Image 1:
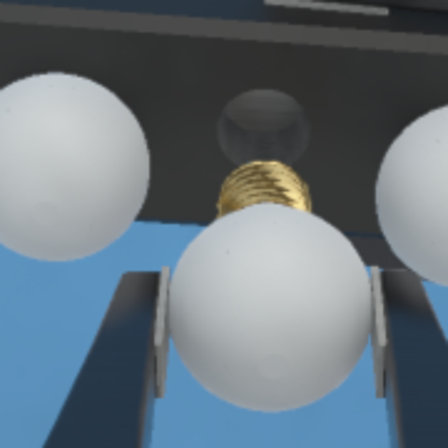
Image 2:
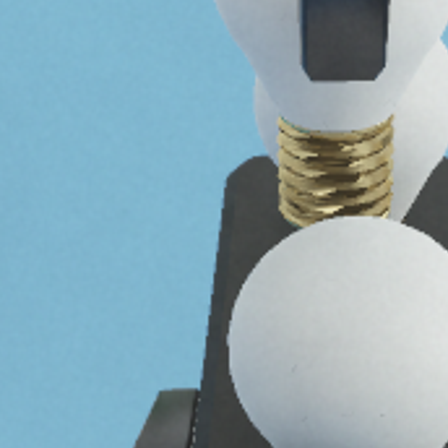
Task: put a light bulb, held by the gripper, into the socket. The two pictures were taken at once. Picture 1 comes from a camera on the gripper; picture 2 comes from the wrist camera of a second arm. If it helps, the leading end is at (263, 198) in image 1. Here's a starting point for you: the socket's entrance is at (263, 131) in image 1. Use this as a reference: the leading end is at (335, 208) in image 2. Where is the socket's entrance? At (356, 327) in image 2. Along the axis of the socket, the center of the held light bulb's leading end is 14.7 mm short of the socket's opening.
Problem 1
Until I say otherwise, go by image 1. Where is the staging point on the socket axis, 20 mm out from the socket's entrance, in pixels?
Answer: (263, 203)
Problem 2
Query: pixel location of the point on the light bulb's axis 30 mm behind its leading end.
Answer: (271, 325)
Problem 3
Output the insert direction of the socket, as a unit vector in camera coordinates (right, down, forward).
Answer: [0.00, -0.54, 0.84]
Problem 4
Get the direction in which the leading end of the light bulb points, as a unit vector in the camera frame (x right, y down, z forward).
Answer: [-0.03, -0.53, 0.85]
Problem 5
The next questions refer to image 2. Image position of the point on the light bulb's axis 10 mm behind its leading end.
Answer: (335, 121)
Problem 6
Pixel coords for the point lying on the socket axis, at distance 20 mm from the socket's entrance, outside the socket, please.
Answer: (357, 161)
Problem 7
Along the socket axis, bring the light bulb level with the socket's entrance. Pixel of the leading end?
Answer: (336, 328)
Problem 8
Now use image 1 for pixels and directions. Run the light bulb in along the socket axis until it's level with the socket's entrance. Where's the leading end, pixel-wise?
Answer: (264, 146)
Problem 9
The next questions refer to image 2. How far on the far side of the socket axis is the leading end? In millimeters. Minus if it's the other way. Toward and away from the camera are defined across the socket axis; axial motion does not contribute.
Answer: -0.2
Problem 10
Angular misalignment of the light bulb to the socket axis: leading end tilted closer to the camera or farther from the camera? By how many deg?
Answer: farther, 1.8°
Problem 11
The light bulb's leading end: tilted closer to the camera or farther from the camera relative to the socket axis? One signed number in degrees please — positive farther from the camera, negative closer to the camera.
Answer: 1.8
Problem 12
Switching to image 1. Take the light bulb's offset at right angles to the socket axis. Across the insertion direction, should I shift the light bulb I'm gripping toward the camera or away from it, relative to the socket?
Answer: I should shift it toward the camera.
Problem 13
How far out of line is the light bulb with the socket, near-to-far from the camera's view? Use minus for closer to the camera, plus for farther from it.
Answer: +2.2 mm
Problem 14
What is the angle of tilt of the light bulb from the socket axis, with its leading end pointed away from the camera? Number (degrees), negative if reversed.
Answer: 0.2
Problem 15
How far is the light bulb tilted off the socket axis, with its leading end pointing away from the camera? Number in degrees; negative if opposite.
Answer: 0.2
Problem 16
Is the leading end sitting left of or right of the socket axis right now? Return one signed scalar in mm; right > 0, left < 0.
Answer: 0.1
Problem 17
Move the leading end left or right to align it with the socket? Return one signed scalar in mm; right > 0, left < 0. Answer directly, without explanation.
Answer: -0.1
